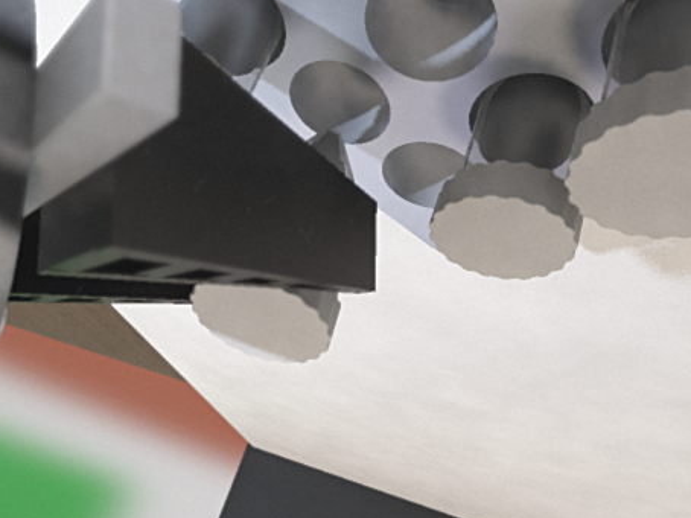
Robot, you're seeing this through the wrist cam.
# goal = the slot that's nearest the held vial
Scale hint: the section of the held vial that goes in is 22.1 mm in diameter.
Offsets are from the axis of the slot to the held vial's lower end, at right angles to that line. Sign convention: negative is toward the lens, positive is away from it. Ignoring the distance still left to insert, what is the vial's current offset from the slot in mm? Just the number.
1.8

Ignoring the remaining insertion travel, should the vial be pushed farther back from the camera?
No.

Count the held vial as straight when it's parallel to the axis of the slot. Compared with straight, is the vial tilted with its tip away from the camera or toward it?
It's tilted with its tip away from the camera.

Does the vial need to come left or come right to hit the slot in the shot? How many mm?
Left, 1.4 mm

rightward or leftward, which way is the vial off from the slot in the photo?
rightward

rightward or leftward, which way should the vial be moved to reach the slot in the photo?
leftward
